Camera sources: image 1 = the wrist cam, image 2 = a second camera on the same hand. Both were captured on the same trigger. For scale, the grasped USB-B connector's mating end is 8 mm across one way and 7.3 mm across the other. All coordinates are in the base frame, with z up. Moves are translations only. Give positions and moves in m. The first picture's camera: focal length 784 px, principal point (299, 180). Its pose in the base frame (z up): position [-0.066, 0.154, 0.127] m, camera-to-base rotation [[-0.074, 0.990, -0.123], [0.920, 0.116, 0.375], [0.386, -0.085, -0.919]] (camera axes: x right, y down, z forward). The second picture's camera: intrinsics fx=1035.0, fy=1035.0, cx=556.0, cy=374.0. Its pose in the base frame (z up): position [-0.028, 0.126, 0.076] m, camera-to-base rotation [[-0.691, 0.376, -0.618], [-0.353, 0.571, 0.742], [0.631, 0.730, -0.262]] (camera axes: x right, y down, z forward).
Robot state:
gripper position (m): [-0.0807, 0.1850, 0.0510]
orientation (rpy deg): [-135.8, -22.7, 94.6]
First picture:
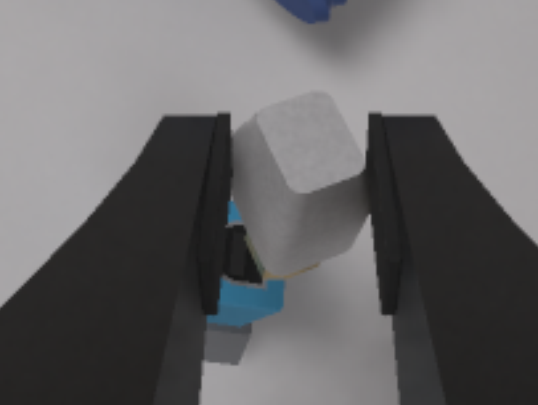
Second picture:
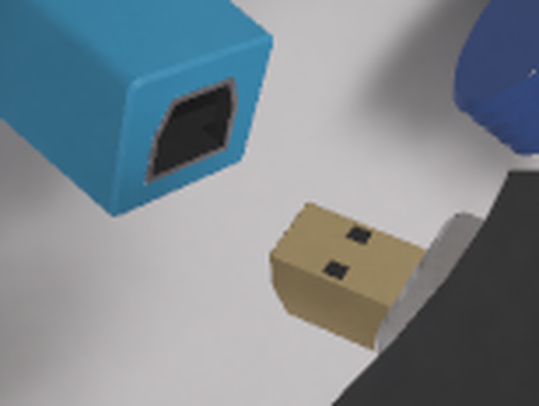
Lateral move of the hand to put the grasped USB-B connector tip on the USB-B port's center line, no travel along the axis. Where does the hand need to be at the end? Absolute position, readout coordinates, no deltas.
[-0.0834, 0.1850, 0.0504]
